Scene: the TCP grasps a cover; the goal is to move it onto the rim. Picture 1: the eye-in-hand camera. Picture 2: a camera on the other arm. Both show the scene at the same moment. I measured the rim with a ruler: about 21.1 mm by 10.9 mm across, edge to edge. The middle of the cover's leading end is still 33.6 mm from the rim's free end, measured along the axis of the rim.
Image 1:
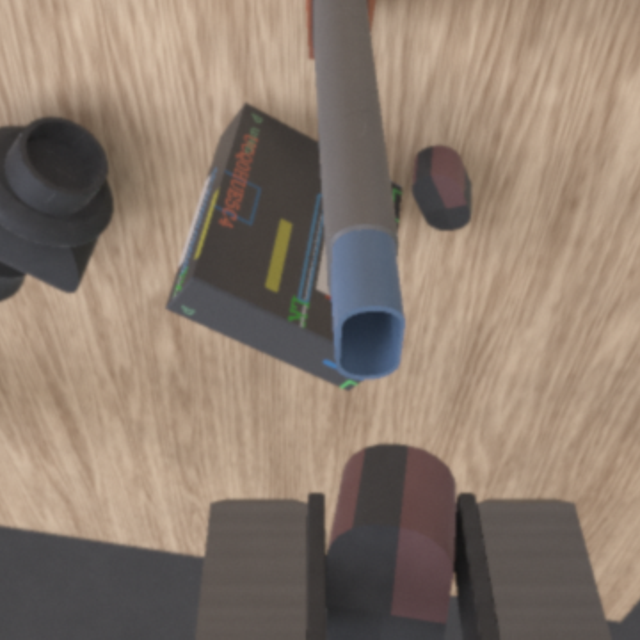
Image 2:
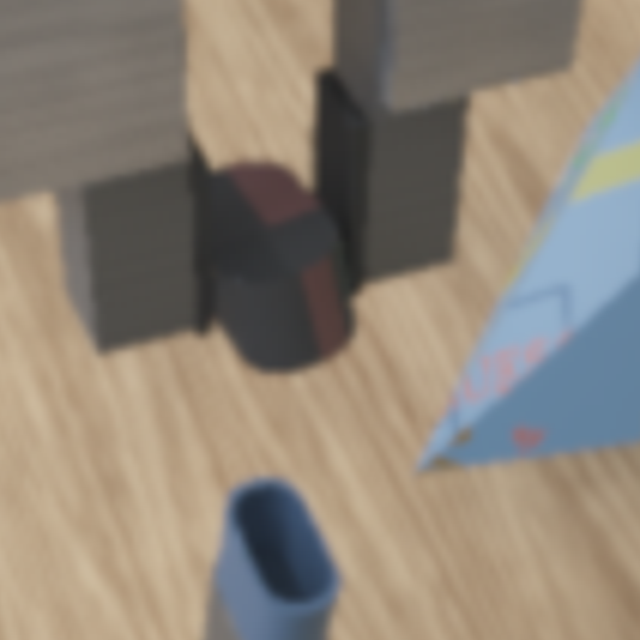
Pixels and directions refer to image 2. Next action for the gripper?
Tilt the cover's back end 19° to the right and 11° nearer to the camera, pivoting on its leading end. Move the cover 5.3 mm to the right and 9.5 mm nearer to the camera. Then slide it straight on.
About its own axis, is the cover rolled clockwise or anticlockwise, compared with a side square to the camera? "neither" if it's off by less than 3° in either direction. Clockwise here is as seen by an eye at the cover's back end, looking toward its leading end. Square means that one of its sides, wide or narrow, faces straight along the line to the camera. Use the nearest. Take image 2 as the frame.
anticlockwise
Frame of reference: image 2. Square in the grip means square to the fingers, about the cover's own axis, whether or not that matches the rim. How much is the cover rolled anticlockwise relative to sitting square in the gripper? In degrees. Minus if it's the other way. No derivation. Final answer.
-1
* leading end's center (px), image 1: [395, 514]
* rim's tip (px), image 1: [369, 344]
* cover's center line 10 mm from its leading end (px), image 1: [388, 579]
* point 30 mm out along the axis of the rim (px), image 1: [386, 523]
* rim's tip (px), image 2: [282, 543]
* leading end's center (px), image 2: [279, 311]
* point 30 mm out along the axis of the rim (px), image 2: [310, 402]
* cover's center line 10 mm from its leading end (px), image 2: [260, 241]
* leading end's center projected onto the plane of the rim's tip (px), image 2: [252, 476]
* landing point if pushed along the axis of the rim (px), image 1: [374, 304]
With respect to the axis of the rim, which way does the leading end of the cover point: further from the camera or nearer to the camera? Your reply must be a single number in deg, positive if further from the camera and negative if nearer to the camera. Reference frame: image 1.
+20
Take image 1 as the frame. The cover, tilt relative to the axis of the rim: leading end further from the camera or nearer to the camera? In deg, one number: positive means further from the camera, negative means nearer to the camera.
+20
